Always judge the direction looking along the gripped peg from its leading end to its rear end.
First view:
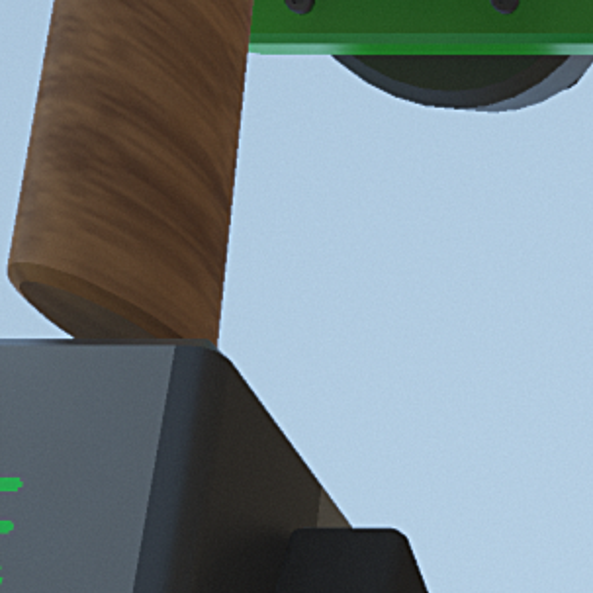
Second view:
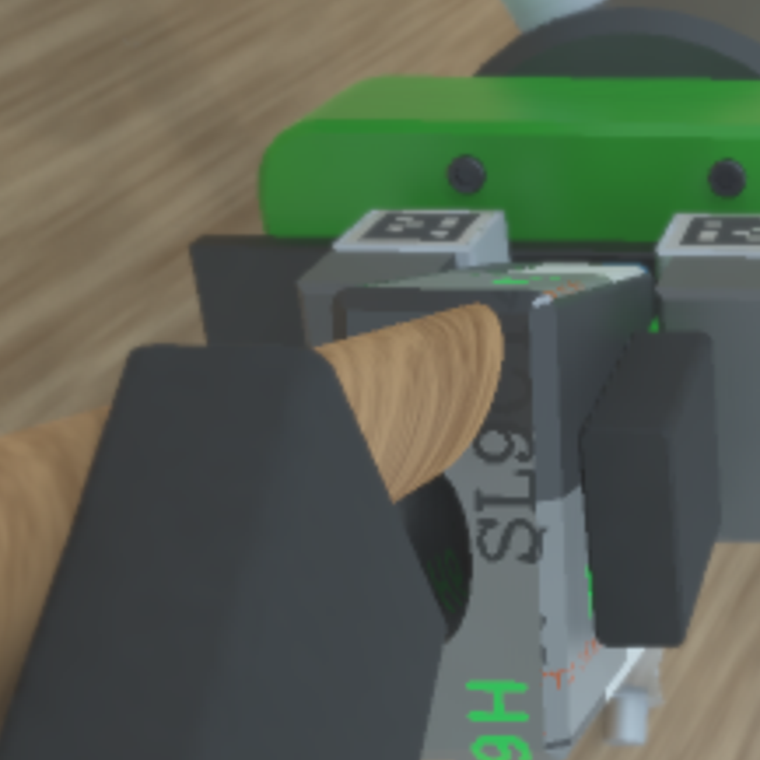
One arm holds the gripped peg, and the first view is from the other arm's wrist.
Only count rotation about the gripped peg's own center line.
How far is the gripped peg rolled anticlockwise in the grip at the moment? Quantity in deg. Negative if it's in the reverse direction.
25

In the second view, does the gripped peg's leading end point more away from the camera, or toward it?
Away

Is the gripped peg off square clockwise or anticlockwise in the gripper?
Anticlockwise
